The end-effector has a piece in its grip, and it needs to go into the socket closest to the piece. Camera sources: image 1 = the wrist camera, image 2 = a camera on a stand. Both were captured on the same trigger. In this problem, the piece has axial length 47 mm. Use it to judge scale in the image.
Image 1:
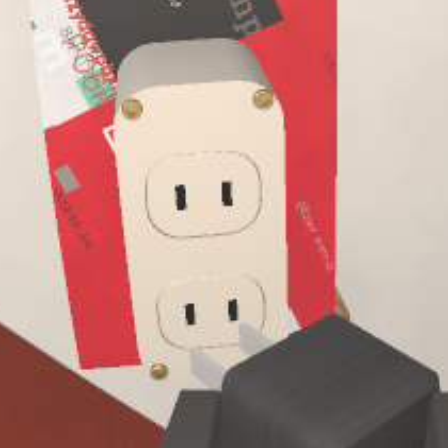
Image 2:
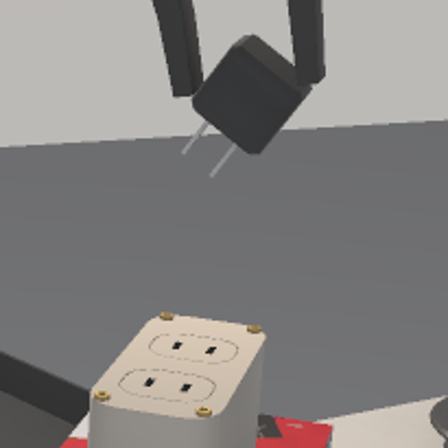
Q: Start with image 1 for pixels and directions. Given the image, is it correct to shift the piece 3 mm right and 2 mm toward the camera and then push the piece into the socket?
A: Not yet. Swing the piece's back end 32.4 deg left and 6.4 deg toward the camera, pivoting on its tip. Then make that move, and push it straight in.
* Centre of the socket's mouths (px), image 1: (203,195)
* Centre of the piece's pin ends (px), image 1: (217,347)
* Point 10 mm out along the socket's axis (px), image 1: (206,211)
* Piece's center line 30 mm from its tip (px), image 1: (320,420)
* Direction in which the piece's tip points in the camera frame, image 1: [-0.66, -0.33, 0.67]
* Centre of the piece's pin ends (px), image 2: (198,163)
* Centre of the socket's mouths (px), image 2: (194,347)
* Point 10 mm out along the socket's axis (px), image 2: (195,322)
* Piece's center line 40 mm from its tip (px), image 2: (265,77)
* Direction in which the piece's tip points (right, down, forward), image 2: [-0.59, 0.73, 0.34]
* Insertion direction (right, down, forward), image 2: [-0.08, 0.97, 0.25]
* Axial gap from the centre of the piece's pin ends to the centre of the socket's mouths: 69 mm
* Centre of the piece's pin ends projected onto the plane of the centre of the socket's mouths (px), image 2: (184,348)
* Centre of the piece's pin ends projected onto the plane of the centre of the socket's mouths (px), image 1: (193,203)

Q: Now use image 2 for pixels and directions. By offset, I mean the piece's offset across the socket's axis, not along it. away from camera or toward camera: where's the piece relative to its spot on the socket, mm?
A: toward camera, 1 mm
